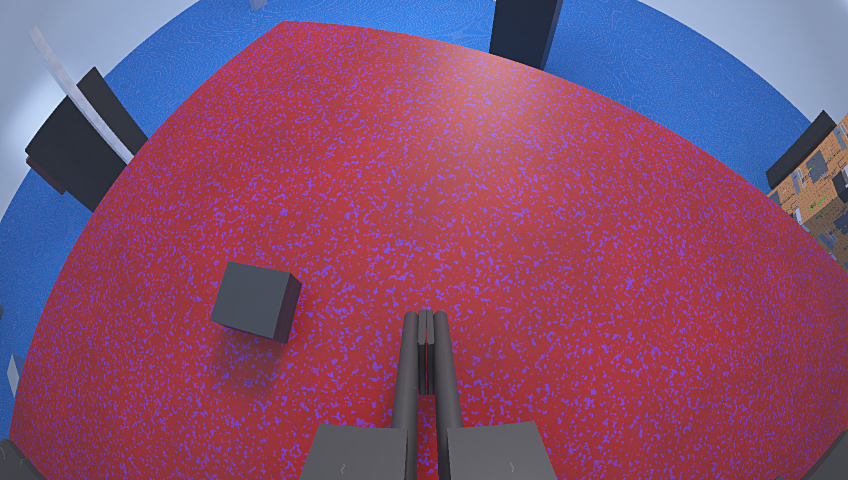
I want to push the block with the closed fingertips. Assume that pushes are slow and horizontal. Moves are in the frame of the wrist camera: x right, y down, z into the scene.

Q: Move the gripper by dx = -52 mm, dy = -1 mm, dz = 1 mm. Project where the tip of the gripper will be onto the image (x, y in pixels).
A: [276, 323]

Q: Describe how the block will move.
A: It slides, and turns clockwise by about 10° (seen from above).
